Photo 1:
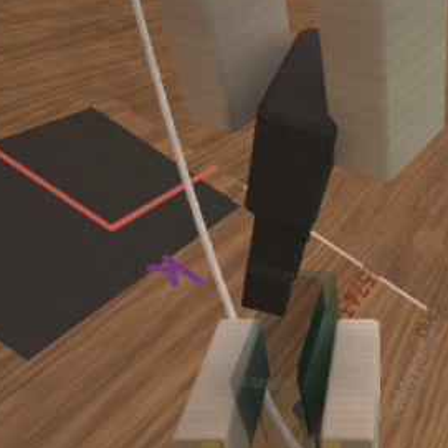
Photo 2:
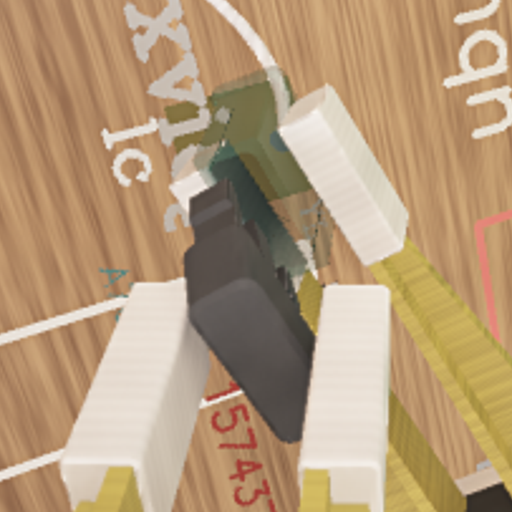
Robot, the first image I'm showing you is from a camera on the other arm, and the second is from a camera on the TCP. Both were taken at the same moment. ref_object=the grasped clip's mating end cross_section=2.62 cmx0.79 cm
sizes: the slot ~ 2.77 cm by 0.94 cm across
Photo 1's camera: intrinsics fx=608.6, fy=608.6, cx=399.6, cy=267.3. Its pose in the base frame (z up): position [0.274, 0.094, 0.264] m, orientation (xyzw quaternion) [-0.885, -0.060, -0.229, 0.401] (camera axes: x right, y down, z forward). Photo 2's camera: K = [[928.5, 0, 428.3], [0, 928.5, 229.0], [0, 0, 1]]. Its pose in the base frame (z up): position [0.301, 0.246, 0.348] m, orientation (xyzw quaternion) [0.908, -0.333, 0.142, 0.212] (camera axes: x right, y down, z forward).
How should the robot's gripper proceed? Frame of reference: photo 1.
Swing the grasped clip's tail end 15.8 deg to the left and 6.3 deg away from the viewer, pivoting on its tip. Shift the grasped clip 0.6 mm to the left and 3.5 mm toward the viewer. Then guide it straight in.
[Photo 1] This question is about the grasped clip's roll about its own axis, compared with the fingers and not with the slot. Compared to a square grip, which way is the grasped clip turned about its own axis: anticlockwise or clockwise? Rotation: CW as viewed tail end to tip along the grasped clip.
Anticlockwise
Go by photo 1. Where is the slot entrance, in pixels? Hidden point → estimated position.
(286, 323)
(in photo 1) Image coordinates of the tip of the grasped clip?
(278, 267)
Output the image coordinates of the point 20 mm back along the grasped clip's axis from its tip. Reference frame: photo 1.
(294, 186)
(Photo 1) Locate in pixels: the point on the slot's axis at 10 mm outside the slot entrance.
(279, 287)
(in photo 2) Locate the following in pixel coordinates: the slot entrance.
(263, 214)
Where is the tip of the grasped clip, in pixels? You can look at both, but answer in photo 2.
(241, 238)
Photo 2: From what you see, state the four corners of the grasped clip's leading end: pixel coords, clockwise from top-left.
(188, 198), (227, 177), (290, 274), (253, 294)
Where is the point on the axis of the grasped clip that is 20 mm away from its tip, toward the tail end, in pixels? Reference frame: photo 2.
(253, 293)
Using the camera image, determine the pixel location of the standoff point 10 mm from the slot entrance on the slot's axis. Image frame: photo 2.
(255, 244)
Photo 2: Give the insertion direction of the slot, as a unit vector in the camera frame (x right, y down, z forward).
[0.00, -0.57, 0.82]
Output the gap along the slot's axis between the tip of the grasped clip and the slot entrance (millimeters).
12.0 mm
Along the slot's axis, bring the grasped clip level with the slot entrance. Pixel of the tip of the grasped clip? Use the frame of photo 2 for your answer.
(251, 202)
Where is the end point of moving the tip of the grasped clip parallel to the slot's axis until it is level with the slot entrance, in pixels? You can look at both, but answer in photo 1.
(287, 310)
